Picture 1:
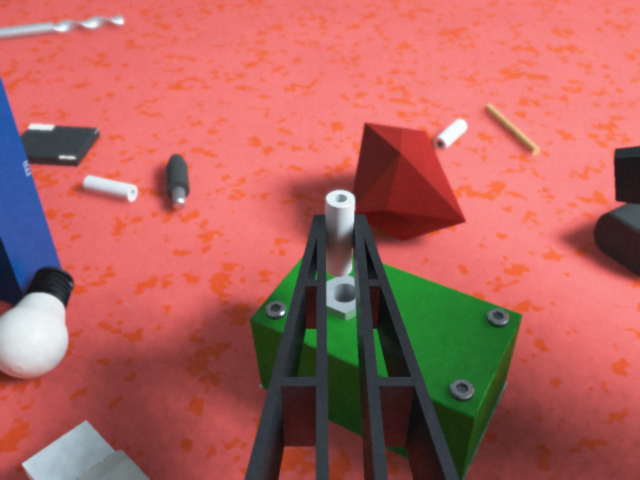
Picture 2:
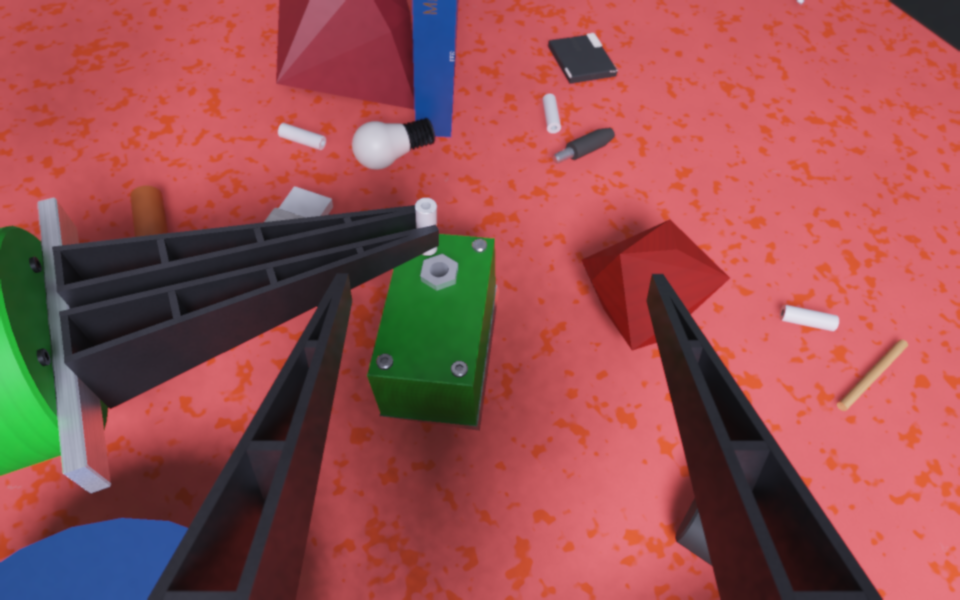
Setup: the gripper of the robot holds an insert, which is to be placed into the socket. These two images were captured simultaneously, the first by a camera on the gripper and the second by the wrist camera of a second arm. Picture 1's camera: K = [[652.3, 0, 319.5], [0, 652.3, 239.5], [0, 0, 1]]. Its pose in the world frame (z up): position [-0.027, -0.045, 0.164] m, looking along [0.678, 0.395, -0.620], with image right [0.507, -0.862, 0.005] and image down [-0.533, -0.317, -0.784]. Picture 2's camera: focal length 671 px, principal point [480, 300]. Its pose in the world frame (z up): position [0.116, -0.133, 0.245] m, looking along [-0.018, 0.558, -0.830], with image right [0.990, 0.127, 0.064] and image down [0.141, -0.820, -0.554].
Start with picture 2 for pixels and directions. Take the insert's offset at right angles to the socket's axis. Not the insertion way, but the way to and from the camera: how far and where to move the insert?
1 mm closer to the camera
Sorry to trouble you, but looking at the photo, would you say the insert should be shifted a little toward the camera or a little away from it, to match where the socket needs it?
toward
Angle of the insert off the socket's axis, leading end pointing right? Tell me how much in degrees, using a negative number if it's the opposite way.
-4
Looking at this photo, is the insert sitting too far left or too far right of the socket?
It's sitting too far left.
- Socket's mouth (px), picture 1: [344, 292]
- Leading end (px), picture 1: [338, 267]
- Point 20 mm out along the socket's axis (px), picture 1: [343, 241]
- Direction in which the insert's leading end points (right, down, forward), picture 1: [0.00, 0.77, 0.64]
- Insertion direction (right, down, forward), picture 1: [0.04, 0.73, 0.68]
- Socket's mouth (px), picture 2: [439, 269]
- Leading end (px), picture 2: [427, 247]
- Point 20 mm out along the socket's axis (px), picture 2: [434, 235]
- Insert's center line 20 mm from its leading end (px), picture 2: [426, 211]
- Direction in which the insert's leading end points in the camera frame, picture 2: [-0.04, 0.55, 0.83]
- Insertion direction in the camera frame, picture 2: [0.03, 0.57, 0.82]
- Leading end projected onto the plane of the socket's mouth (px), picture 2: [430, 269]
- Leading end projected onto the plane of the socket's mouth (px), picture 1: [339, 300]
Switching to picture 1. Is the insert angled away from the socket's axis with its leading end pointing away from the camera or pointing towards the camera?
Towards
